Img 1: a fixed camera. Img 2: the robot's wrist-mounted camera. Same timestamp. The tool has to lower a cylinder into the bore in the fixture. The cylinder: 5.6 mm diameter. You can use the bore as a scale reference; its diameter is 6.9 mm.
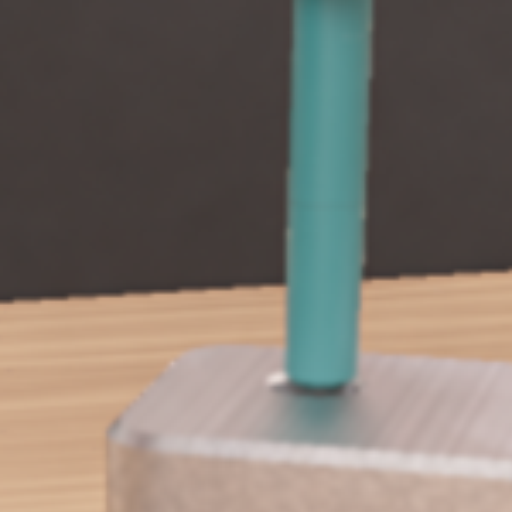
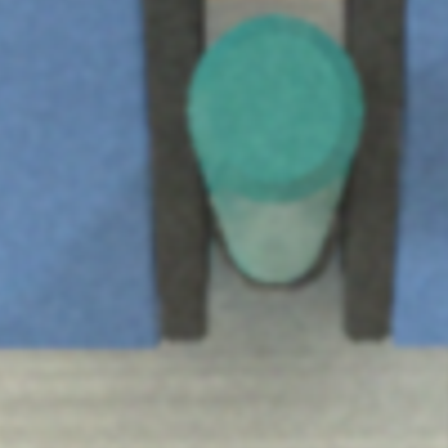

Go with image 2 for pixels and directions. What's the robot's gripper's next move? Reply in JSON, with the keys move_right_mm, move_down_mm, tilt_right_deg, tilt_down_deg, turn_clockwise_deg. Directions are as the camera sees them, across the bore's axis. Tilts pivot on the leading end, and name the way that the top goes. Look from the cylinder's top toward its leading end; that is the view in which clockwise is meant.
{"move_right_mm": 0.1, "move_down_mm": -0.4, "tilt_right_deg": 0, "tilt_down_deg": 0, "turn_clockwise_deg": 0}

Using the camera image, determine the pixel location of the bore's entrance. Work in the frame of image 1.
(315, 383)

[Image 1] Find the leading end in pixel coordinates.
(320, 382)

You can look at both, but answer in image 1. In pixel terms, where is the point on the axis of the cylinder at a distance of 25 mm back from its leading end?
(331, 49)

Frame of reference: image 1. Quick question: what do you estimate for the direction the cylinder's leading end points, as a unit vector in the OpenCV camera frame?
[0.01, 0.95, 0.32]

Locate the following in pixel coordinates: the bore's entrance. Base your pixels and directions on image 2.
(275, 224)

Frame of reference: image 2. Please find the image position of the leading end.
(274, 232)

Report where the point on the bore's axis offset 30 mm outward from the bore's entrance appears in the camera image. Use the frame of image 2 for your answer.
(275, 177)

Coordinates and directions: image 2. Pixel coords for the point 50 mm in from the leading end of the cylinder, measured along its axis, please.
(275, 137)

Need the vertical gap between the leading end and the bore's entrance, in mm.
0.2 mm

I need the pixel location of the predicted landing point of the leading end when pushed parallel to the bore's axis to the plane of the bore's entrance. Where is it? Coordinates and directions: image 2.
(274, 232)

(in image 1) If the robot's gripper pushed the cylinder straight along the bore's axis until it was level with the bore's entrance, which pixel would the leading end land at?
(320, 384)
